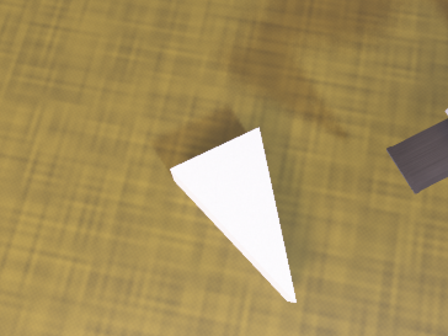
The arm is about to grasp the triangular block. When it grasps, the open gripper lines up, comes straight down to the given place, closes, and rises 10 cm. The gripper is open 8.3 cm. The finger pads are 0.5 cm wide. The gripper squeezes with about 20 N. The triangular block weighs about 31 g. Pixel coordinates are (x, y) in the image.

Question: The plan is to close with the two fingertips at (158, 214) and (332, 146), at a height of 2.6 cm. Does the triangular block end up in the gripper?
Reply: No.
